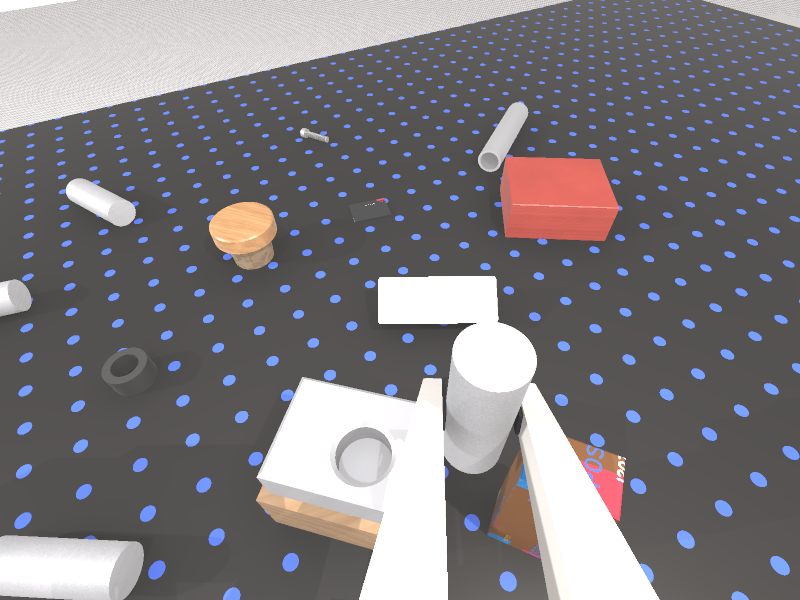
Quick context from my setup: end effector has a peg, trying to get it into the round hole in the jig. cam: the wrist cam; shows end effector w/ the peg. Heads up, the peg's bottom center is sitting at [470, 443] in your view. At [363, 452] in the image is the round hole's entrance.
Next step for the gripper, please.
Shift the peg 42.2 mm to the left. Then guide it straight in.
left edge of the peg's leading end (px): [441, 442]
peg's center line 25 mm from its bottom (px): [478, 414]
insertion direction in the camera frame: [0.02, 0.65, 0.76]
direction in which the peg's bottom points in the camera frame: [0.02, 0.65, 0.76]
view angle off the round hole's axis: 22°
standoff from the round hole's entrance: 13.2 mm
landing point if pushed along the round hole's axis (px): [467, 456]
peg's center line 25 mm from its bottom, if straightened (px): [478, 414]
